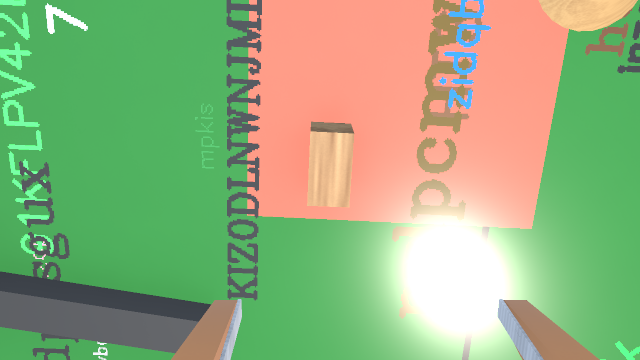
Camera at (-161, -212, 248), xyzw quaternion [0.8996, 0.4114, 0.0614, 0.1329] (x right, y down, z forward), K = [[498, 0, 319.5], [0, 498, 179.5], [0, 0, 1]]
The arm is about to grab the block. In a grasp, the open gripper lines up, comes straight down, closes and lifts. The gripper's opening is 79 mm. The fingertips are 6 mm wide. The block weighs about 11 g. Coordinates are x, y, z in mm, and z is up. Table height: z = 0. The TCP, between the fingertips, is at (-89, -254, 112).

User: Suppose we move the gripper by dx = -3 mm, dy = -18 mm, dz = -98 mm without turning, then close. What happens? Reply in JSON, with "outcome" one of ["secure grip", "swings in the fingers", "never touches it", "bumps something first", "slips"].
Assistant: {"outcome": "never touches it"}
